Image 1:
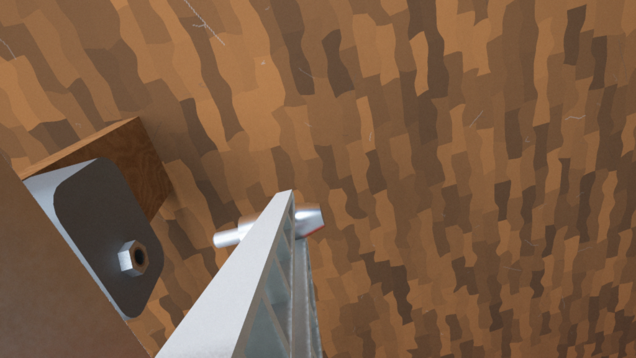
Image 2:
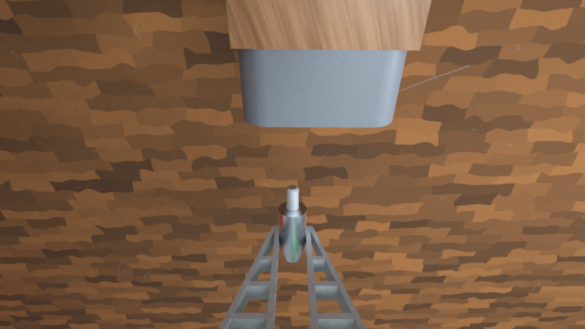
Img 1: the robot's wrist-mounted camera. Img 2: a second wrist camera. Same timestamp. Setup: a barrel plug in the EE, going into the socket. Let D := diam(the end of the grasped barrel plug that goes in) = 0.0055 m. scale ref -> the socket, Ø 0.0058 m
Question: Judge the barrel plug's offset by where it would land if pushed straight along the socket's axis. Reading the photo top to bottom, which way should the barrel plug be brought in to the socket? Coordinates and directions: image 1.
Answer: Toward the top

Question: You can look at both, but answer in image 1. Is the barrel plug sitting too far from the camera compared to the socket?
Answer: No

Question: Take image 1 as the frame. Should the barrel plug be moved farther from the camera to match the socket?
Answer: Yes

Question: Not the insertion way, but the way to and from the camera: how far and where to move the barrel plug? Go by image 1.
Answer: 4.8 mm farther from the camera

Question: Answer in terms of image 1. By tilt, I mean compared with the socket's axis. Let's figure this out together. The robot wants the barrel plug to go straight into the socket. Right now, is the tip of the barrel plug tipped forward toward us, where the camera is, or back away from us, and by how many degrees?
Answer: Back away from us, 6 degrees.

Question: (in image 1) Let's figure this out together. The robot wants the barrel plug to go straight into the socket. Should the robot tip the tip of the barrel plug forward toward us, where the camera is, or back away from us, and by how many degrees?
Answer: Forward toward us, 6 degrees.

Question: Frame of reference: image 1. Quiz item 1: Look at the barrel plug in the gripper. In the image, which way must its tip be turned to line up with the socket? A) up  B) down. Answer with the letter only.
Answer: B

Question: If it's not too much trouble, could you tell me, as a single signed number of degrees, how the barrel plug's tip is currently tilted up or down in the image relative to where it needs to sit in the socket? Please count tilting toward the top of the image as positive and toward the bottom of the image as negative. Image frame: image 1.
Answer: +3°
